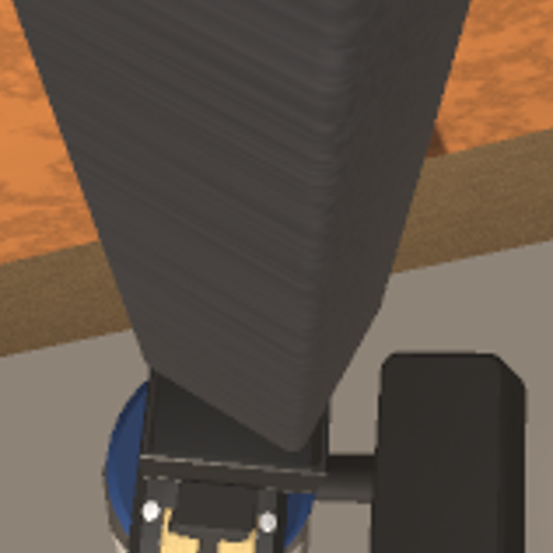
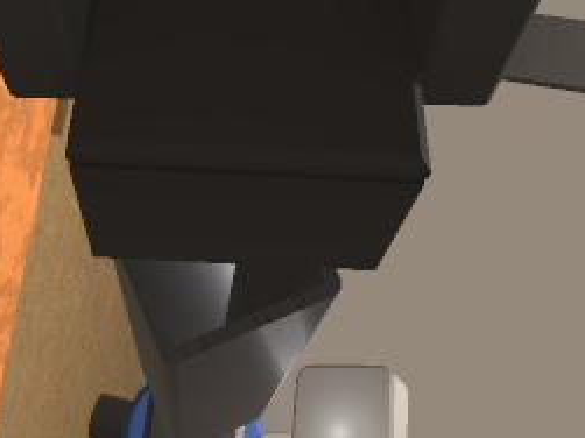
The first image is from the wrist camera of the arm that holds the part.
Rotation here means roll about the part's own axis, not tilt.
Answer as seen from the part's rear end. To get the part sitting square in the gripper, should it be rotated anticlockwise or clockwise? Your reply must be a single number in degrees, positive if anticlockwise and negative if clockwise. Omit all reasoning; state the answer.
30.6
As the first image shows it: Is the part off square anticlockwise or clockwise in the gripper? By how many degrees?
clockwise, 30.6 degrees
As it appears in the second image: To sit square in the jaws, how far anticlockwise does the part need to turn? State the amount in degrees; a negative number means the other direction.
-30.6
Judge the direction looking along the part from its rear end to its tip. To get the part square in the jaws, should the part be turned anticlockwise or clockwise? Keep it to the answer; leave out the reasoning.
anticlockwise
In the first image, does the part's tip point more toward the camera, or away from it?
away
